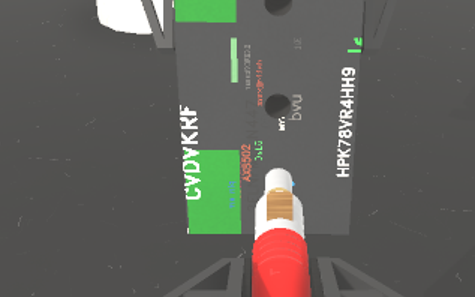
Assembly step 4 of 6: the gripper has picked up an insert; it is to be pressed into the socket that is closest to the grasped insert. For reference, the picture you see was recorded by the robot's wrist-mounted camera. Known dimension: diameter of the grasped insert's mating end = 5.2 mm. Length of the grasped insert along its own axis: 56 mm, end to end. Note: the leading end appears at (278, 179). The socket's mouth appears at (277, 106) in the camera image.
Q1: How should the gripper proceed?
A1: Move the insert 2.0 mm towards the camera. Then guide it straight in.
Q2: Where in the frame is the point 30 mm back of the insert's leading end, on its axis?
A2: (280, 268)
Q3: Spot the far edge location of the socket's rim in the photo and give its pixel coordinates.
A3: (277, 118)
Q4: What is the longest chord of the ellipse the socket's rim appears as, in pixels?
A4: 26 px
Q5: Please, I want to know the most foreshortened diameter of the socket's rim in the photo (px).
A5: 25 px
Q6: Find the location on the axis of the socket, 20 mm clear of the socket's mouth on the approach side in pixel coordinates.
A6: (277, 147)
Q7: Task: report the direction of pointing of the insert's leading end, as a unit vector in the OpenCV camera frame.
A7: [-0.01, -0.59, 0.81]
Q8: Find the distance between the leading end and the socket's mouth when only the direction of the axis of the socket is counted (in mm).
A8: 29.6 mm
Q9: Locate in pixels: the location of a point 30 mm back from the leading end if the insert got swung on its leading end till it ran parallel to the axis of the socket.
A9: (278, 268)
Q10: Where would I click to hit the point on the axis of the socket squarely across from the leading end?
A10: (277, 170)
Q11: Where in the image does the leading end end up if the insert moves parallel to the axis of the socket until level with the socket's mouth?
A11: (278, 115)
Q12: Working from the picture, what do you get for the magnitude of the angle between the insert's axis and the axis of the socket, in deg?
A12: 1°
